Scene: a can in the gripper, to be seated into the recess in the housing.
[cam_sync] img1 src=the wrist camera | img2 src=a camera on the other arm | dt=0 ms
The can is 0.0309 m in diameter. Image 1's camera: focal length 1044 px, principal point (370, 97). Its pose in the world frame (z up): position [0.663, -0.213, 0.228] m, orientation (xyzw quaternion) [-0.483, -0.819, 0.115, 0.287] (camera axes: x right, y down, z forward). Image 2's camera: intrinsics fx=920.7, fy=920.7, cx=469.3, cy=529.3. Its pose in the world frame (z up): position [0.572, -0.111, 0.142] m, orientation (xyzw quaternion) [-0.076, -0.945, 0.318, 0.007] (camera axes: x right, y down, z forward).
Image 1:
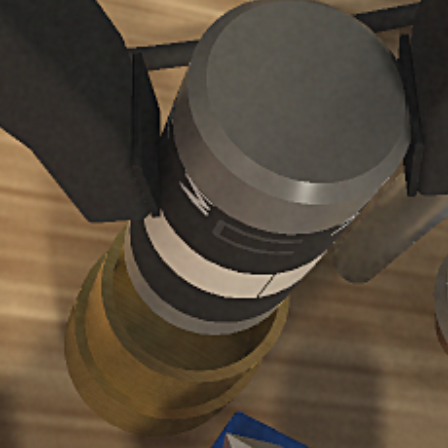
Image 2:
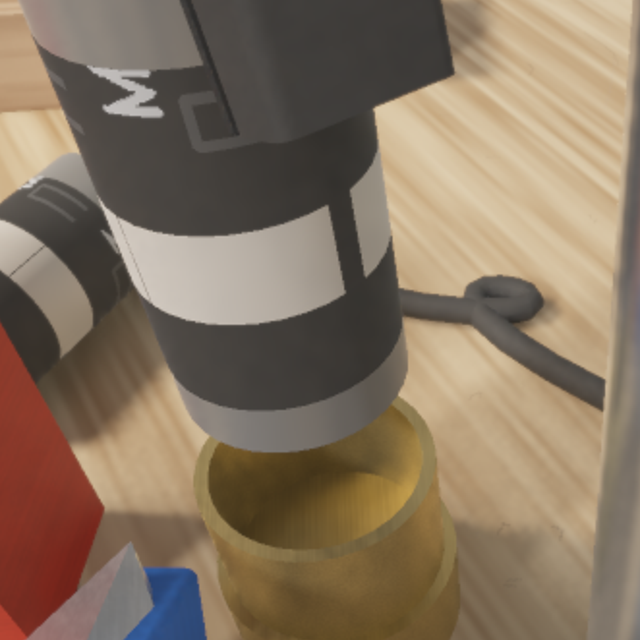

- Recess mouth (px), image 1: (198, 286)
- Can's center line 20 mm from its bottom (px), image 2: (265, 257)
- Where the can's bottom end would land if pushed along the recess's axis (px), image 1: (191, 280)
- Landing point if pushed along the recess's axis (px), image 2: (317, 454)
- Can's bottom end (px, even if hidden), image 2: (298, 380)
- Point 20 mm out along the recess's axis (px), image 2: (289, 363)
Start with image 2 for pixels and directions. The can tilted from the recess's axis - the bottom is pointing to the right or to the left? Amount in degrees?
1 deg right
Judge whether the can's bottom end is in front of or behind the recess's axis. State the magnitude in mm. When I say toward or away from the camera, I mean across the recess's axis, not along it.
1.6 mm behind
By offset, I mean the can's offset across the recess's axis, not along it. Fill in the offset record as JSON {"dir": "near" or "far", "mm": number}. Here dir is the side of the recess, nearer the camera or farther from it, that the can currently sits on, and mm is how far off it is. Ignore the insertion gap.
{"dir": "far", "mm": 1.6}
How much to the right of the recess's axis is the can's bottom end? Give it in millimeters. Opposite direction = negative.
0.6
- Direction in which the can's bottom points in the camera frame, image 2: [0.06, 0.62, 0.78]
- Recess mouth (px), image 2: (315, 462)
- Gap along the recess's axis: 15.3 mm
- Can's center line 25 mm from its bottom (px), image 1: (242, 198)
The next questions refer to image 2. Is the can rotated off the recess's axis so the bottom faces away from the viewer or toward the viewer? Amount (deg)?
2 deg toward
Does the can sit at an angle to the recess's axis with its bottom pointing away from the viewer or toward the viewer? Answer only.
Toward
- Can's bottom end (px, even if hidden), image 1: (210, 252)
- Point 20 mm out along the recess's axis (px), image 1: (224, 249)
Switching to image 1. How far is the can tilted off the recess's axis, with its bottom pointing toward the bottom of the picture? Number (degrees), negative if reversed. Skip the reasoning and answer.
0
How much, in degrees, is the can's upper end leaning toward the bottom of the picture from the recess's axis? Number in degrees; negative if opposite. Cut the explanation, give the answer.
0
